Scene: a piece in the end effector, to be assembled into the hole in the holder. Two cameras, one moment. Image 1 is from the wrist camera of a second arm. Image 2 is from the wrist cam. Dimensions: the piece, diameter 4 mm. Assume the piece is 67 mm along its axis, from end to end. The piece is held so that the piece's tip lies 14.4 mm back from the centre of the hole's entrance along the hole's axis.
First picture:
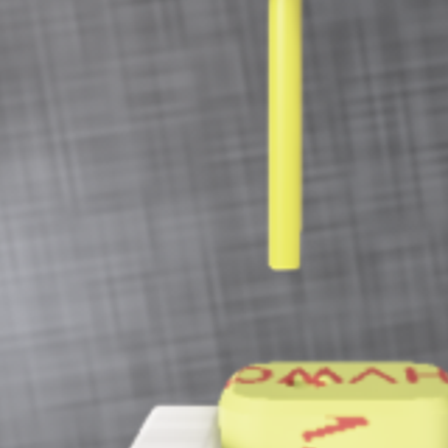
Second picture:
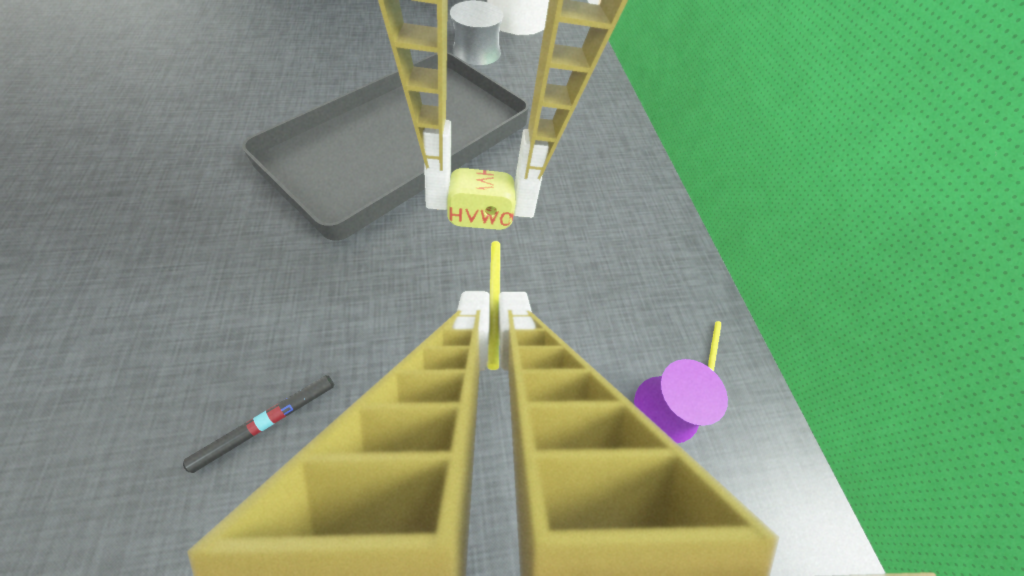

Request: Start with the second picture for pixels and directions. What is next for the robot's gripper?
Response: Tilt the piece's rear end 4 degrees to the far side, pivoting on its leading end. Shift the piece 2.3 mm left and 8.1 mm to the near side. Then guide it straight in.
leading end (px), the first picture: (285, 265)
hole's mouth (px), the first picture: (306, 382)
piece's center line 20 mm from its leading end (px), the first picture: (285, 116)
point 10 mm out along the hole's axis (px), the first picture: (306, 308)
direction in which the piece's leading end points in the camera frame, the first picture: [-0.02, 0.95, 0.32]
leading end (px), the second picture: (495, 244)
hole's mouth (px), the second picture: (490, 211)
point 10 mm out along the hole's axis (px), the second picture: (490, 225)
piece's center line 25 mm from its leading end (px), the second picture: (494, 282)
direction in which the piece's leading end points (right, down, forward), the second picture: [-0.02, -0.72, 0.70]
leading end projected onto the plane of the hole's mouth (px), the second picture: (495, 224)
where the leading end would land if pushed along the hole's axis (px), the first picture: (286, 368)

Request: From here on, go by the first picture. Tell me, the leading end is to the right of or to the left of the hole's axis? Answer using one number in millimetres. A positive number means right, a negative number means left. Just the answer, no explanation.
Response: -2.7
